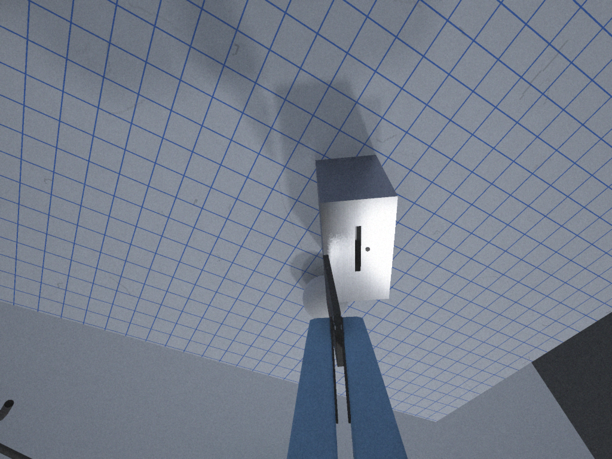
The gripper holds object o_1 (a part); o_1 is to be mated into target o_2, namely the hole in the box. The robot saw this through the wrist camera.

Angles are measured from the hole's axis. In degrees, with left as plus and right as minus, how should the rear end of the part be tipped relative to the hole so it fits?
+3°

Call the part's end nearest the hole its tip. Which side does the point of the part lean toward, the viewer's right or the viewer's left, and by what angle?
The viewer's left, 3°

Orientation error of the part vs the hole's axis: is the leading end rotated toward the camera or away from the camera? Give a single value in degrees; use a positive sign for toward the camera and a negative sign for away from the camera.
-6

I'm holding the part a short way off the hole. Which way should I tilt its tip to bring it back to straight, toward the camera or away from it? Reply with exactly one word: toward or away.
toward

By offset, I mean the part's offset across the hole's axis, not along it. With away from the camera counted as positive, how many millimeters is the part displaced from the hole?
2.9 mm

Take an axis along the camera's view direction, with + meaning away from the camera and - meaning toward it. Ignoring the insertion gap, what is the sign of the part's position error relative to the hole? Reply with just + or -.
+
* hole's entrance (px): (358, 249)
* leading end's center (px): (327, 279)
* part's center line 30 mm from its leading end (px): (338, 336)
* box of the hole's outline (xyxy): [354, 225, 361, 271]
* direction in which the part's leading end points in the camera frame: [-0.06, -0.48, 0.88]
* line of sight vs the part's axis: 38°
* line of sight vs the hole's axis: 40°
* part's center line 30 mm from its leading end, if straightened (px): (334, 343)
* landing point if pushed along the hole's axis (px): (325, 260)
